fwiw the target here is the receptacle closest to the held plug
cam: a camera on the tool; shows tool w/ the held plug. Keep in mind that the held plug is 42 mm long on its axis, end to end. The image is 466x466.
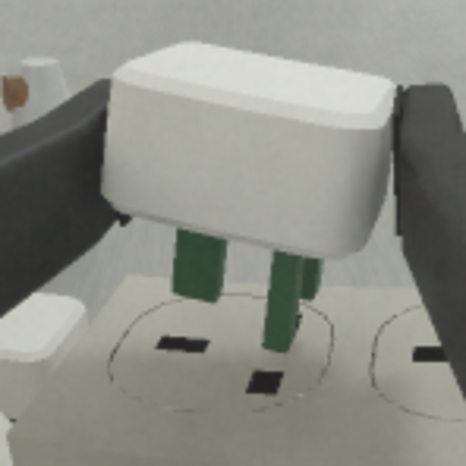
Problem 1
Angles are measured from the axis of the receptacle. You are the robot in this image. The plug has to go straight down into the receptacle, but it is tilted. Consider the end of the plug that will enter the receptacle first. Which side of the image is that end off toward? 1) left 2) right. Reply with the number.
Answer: 1
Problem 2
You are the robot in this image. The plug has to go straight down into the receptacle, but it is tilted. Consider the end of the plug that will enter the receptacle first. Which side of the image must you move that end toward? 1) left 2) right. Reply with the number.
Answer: 2
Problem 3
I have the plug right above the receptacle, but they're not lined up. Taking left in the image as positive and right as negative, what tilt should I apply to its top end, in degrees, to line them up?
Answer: 10°
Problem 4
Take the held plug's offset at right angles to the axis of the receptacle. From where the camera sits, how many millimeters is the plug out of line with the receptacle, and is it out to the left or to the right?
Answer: 3.3 mm, to the right
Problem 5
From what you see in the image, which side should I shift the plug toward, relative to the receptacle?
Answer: The left
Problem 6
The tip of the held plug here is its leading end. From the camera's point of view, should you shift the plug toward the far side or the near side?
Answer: The far side
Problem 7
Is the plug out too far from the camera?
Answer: No
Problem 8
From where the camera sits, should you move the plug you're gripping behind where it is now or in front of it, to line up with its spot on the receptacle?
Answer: Behind
